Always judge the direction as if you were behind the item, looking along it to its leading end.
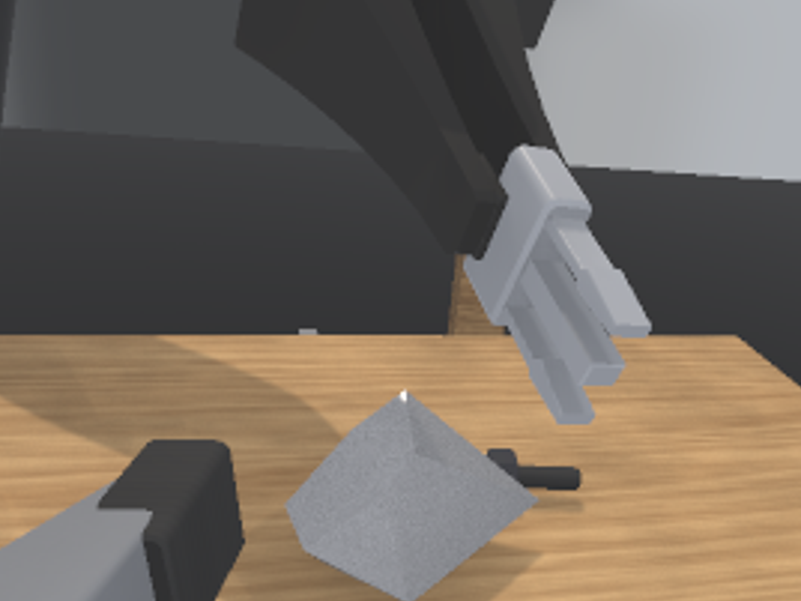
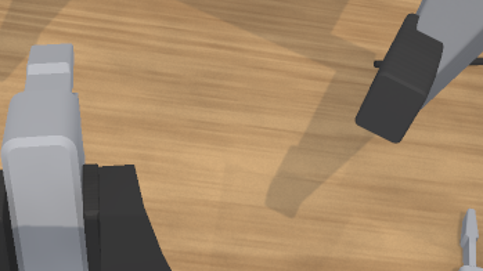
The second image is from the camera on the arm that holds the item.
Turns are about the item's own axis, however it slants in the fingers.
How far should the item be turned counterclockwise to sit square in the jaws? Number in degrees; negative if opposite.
-1
